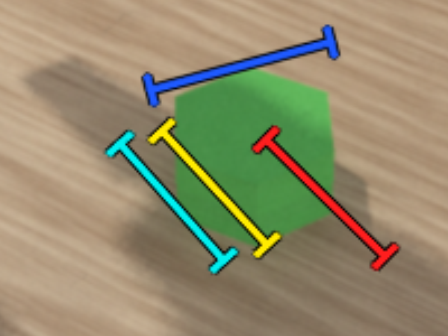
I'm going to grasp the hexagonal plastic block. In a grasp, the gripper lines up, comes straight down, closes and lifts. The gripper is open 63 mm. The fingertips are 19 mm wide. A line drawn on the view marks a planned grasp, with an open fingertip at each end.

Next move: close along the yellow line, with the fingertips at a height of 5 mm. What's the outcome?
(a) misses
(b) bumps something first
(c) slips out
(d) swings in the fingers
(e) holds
e
